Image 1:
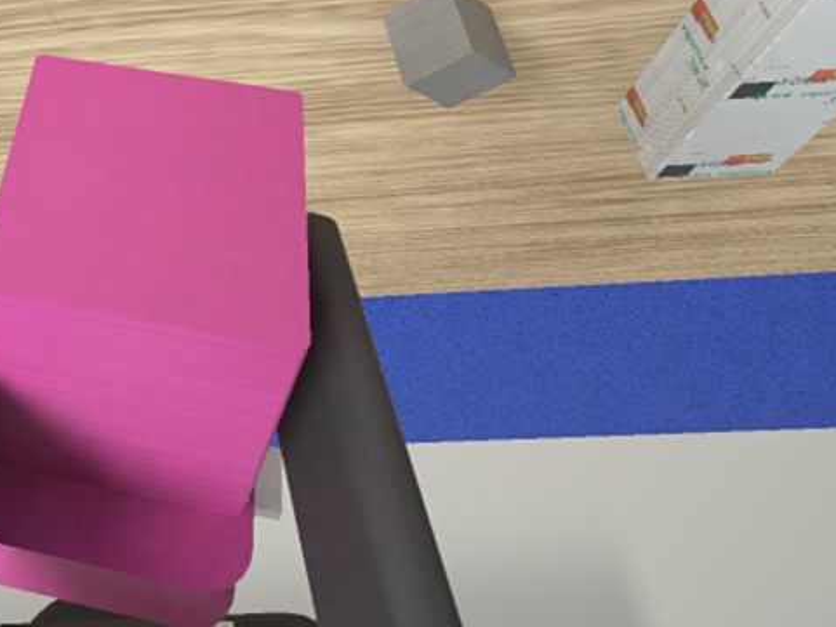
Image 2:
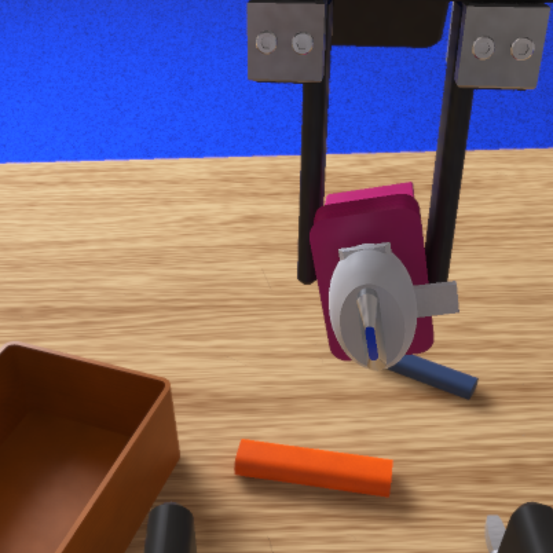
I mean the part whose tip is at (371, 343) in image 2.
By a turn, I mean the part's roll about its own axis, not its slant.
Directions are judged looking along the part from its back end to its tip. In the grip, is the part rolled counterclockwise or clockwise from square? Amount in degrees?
clockwise, 12°
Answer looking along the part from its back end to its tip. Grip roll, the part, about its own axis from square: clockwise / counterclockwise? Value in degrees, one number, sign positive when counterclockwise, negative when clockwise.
-12
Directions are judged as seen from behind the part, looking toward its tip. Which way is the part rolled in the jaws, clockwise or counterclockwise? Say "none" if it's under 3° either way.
clockwise
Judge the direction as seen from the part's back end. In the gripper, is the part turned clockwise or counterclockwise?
clockwise
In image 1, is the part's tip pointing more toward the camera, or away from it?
away
